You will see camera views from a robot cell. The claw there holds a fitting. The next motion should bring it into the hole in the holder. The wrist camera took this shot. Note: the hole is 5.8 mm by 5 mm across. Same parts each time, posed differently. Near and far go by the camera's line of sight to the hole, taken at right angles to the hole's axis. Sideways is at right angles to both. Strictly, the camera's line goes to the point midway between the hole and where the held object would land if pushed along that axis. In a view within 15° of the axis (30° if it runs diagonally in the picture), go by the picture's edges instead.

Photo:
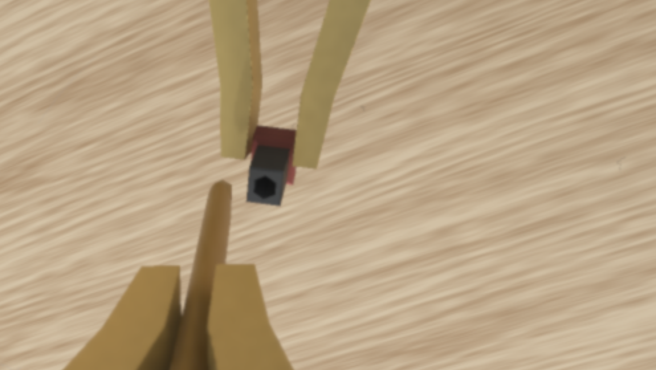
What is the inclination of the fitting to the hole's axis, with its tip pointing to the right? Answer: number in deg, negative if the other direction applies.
-5
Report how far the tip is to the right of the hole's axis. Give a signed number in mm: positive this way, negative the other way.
-8
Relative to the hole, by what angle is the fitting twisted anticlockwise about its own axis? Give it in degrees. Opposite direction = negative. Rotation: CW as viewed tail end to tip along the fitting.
6
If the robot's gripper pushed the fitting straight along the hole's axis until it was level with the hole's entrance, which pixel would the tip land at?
(223, 188)

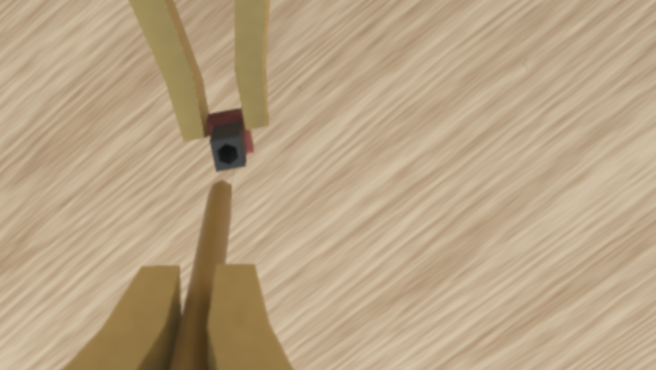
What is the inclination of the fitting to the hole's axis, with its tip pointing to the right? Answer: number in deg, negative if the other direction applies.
0
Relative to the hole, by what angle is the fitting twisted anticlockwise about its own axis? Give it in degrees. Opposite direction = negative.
-10
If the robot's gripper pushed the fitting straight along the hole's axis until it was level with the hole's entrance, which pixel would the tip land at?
(227, 153)

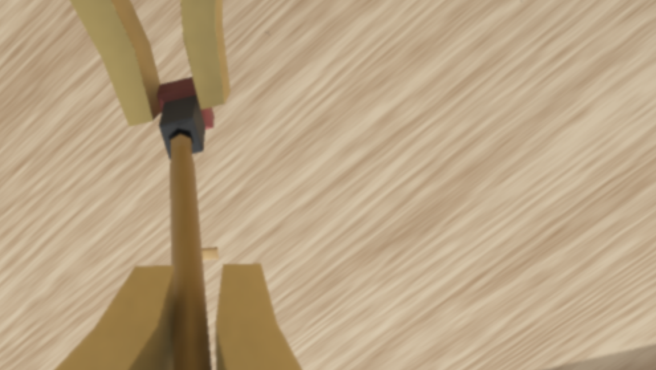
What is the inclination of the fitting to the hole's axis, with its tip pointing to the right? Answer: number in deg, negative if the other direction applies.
-5
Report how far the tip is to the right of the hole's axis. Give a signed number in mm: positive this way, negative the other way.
0
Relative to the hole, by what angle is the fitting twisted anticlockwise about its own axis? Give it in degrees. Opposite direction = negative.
-13
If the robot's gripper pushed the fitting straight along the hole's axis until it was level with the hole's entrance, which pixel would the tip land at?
(181, 139)

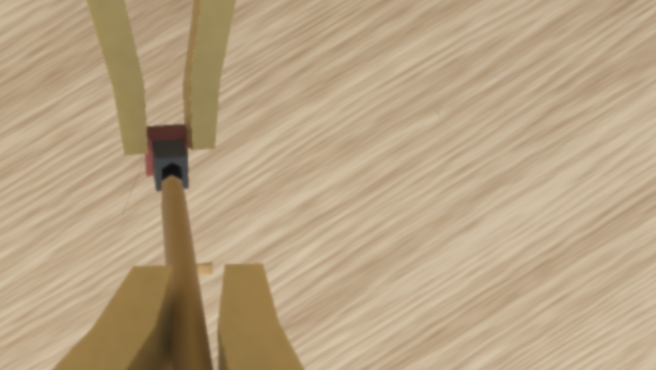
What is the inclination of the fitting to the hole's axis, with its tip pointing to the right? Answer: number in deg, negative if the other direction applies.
2
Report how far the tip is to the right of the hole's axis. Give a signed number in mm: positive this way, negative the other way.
-1
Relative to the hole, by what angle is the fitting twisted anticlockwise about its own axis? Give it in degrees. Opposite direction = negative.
0
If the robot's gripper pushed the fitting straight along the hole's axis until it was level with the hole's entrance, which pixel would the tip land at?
(166, 163)

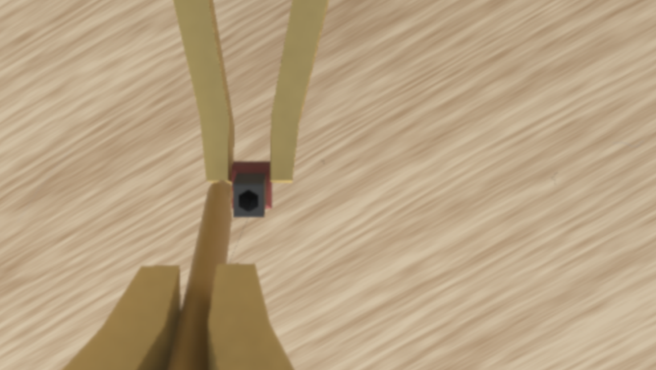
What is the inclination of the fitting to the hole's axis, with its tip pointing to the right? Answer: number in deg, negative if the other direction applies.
-2
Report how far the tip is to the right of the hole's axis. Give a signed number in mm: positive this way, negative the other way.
-5
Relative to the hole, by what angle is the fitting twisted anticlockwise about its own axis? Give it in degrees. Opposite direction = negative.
5
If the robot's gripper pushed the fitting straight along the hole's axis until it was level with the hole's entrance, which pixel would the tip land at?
(230, 171)

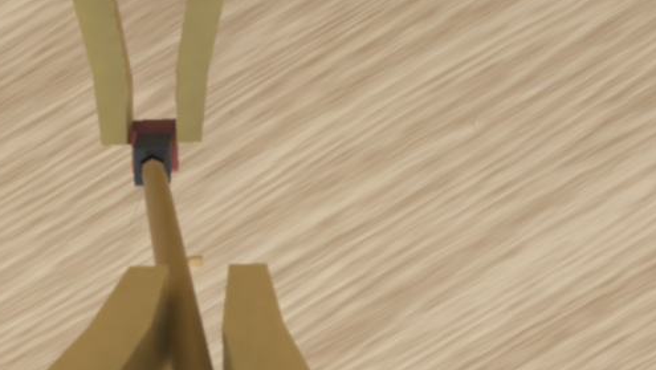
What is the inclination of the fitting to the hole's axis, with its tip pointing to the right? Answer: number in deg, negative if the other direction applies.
-8
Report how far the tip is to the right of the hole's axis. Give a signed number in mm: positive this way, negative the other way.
0
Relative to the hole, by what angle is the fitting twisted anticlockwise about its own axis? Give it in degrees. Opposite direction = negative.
0
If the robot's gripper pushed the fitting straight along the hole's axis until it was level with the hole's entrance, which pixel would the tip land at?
(152, 167)

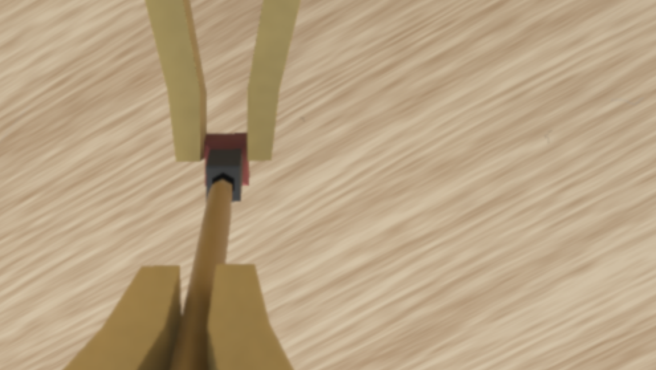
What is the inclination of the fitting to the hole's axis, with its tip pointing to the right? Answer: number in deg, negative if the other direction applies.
0
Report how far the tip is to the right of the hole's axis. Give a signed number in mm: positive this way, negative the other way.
0
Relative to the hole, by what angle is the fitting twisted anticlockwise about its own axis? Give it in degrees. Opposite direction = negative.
0
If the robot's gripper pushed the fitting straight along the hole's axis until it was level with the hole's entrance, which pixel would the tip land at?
(223, 184)

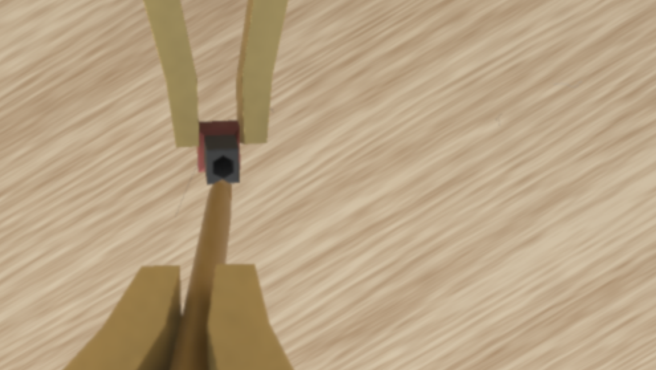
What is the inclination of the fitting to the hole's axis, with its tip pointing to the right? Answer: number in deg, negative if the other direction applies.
7
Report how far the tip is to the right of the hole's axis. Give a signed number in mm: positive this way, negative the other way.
-1
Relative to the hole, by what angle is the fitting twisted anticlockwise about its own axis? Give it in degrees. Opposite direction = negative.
0
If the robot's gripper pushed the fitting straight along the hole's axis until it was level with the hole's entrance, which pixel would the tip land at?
(218, 172)
